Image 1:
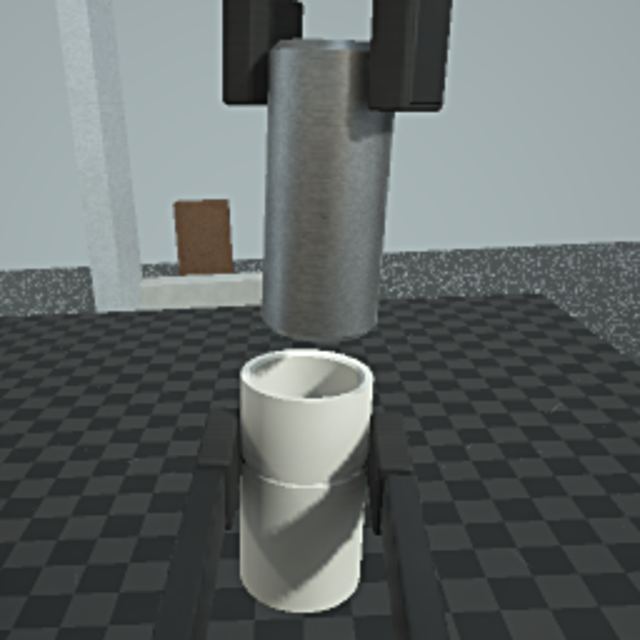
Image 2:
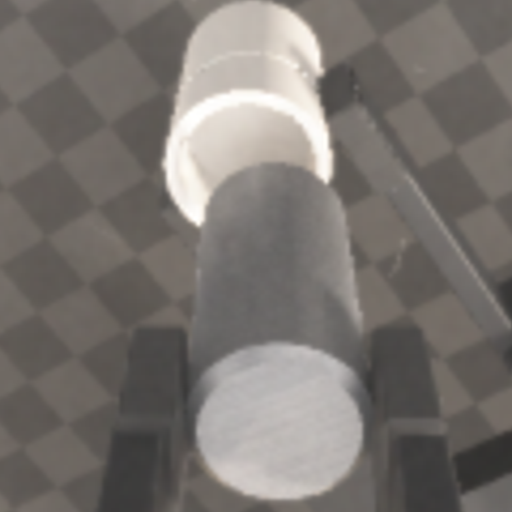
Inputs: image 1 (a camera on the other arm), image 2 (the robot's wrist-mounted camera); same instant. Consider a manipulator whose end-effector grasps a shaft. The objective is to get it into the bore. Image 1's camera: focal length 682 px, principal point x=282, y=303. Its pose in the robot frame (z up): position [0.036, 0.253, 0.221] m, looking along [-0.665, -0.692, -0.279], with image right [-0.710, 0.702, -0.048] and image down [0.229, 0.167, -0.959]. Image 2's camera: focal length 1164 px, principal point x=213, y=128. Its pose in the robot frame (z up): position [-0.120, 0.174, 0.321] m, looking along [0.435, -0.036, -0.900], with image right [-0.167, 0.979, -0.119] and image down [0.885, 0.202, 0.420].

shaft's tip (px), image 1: x=318, y=324
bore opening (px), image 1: x=307, y=373
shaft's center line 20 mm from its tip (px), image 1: x=325, y=205
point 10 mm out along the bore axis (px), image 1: x=309, y=320
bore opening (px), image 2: x=247, y=168
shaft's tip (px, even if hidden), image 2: x=273, y=222
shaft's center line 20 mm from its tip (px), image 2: x=275, y=302
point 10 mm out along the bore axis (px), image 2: x=245, y=200
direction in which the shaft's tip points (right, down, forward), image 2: [0.03, -0.40, 0.92]
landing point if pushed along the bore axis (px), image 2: x=273, y=186
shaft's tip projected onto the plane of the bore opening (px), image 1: x=316, y=383
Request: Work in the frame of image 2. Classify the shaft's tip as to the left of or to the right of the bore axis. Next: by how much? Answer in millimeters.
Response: 3.7 mm right
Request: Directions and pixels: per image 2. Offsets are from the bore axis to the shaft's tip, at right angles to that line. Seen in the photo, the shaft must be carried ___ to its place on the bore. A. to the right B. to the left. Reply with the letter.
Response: B
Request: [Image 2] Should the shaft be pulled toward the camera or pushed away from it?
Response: pulled
